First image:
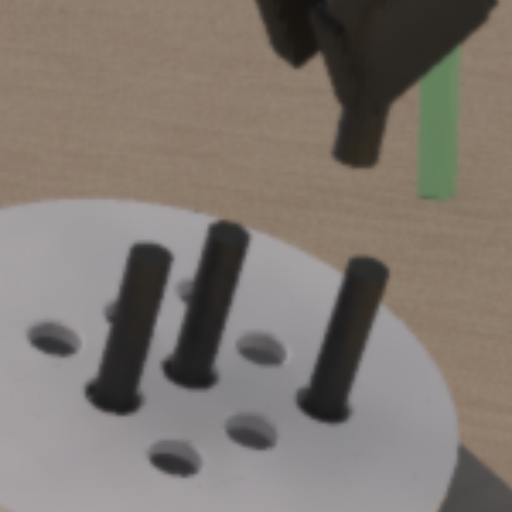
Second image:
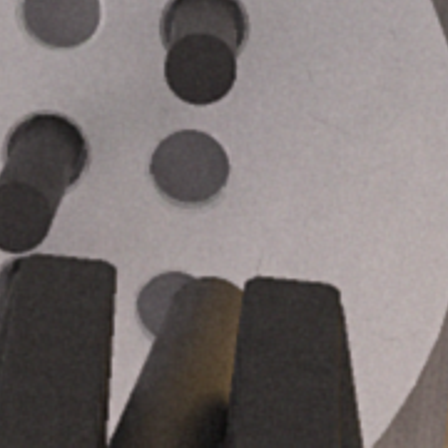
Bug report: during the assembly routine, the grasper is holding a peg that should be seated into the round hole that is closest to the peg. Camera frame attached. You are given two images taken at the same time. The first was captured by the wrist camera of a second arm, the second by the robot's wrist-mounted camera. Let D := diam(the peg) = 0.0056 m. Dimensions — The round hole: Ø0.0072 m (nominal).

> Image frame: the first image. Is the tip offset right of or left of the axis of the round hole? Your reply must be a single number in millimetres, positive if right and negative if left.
2
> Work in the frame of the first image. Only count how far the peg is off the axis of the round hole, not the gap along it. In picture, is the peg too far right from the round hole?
Yes
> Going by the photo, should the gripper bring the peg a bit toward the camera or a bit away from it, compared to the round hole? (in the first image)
A bit away from the camera, 1 mm.
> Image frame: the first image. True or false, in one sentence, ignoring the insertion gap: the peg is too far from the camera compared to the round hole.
False, it is not too far from the camera.
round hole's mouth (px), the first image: (252, 429)
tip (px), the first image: (354, 157)
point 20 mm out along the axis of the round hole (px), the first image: (290, 304)
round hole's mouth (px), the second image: (189, 170)
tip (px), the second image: (211, 319)
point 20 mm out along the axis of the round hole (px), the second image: (183, 229)
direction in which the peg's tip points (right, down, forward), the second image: [0.13, -0.03, 0.99]
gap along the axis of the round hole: 43 mm
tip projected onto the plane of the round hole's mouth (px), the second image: (215, 166)
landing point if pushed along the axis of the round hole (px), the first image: (266, 438)
